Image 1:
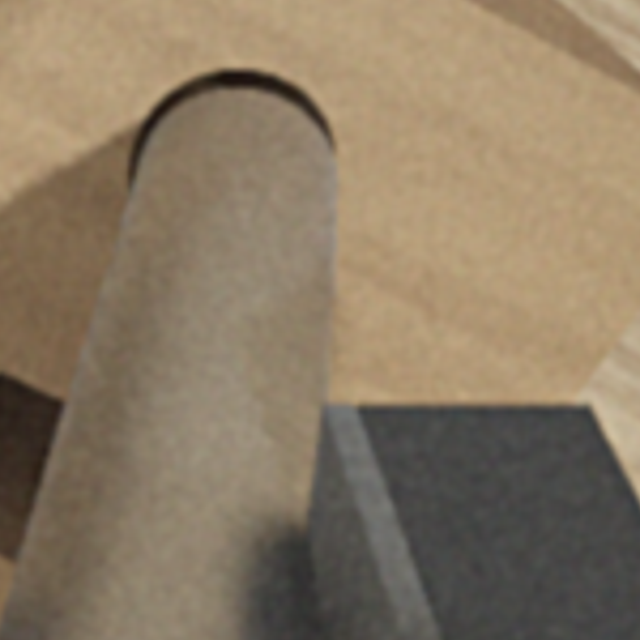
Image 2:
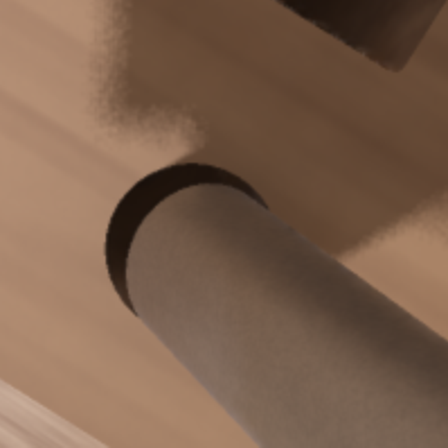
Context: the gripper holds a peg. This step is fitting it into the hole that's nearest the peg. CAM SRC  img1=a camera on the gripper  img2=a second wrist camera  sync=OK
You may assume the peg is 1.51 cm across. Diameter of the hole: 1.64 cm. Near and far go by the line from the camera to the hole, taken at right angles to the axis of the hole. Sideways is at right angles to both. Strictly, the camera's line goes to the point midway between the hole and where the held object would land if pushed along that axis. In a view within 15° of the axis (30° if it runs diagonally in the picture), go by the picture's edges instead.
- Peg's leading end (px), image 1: (237, 182)
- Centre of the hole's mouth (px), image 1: (231, 166)
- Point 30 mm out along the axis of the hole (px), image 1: (321, 338)
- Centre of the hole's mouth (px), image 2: (192, 250)
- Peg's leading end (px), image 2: (203, 265)
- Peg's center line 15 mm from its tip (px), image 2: (292, 343)
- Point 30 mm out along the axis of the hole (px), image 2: (286, 408)
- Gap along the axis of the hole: 3.5 mm
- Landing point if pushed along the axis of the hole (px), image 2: (194, 250)
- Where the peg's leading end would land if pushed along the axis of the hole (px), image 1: (229, 165)

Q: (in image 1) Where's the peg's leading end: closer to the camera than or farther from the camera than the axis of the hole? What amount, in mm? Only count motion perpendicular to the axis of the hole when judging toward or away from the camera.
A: 0.2 mm closer

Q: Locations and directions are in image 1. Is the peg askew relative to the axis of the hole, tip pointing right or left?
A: Right

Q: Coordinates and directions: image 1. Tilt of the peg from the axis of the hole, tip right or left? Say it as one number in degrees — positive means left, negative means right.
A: -12.0

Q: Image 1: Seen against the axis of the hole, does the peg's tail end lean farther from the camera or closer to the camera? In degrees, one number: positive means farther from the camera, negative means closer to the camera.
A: -8.5

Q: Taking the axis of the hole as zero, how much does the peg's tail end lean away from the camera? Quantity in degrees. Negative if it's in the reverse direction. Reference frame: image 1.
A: -8.5

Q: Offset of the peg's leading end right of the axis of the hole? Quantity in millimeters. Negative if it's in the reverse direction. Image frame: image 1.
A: -0.1

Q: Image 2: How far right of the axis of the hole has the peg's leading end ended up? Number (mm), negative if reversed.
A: +0.1

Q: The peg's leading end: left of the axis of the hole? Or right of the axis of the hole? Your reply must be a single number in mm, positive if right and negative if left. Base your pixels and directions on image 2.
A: +0.1
